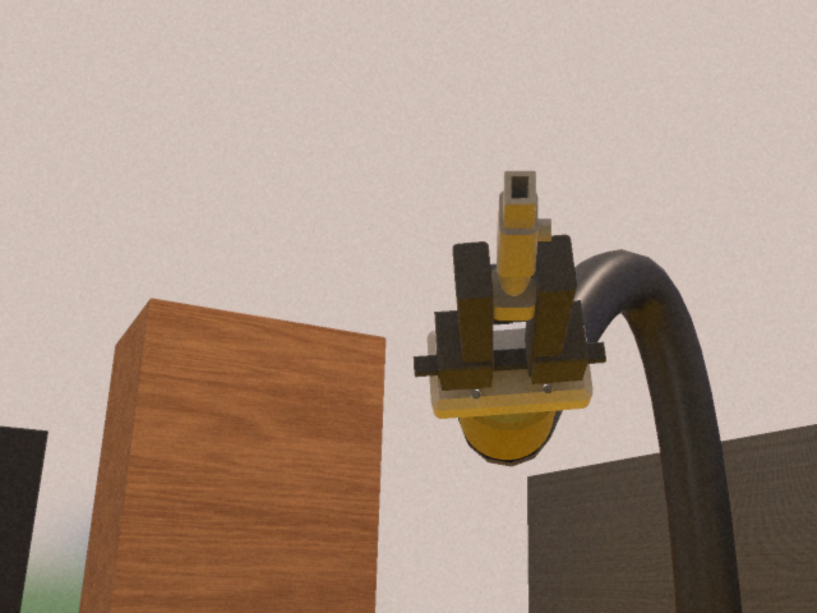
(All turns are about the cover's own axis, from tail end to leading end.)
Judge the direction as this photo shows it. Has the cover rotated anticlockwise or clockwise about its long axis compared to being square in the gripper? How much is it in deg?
clockwise, 5 degrees
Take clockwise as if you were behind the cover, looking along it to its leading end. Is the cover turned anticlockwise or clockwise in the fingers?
anticlockwise
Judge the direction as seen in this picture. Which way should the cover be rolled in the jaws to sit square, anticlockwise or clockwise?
anticlockwise
